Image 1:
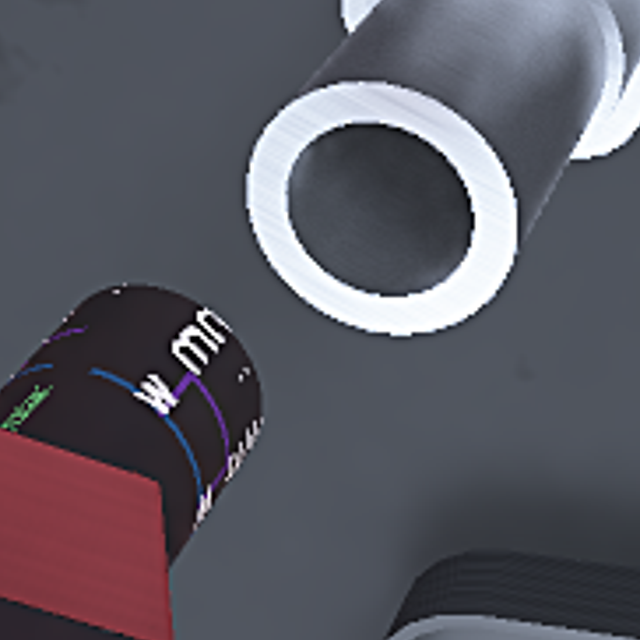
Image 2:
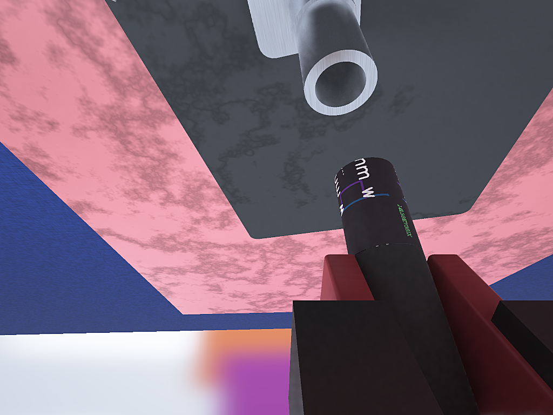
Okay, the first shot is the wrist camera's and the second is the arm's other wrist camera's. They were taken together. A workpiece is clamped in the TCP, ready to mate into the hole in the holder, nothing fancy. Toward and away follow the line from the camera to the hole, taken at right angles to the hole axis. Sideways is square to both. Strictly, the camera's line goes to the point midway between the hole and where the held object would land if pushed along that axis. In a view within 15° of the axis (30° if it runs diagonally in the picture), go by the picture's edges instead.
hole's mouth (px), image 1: (377, 211)
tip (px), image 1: (159, 382)
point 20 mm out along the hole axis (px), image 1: (319, 293)
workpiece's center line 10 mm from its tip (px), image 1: (115, 437)
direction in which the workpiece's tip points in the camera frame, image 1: [0.48, -0.41, 0.78]
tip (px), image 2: (363, 176)
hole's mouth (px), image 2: (340, 86)
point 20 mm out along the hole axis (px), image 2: (348, 116)
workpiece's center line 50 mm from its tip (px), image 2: (402, 322)
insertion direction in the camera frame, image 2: [-0.02, -0.83, 0.55]
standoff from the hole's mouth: 44.3 mm
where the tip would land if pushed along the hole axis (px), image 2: (343, 100)
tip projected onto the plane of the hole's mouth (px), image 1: (312, 187)
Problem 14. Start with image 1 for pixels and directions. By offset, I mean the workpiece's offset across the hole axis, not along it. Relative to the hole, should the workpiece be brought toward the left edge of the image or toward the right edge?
It should be brought toward the right edge.
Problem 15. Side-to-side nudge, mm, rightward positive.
7.3 mm
